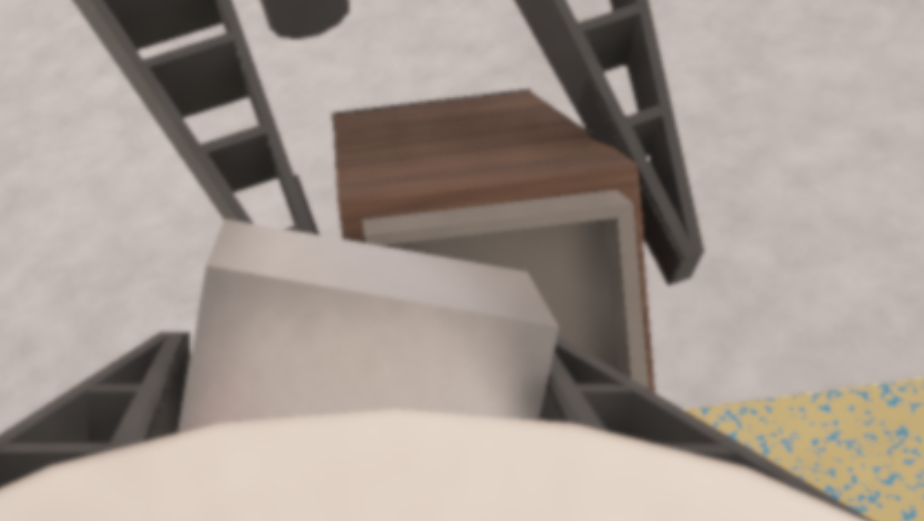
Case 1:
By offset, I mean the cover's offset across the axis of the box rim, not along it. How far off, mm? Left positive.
23.1 mm
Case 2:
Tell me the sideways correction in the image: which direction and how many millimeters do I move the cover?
Right, 23.1 mm
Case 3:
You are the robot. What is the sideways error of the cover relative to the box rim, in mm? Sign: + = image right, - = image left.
-23.1 mm
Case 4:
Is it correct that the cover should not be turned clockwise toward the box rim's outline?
Yes
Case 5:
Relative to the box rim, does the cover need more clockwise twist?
No.
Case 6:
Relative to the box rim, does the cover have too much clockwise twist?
Yes.
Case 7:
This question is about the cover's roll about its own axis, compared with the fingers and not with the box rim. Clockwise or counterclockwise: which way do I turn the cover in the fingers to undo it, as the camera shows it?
counterclockwise
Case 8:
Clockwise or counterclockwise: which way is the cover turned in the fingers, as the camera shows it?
clockwise
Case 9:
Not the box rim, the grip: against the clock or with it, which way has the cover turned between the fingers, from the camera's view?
with
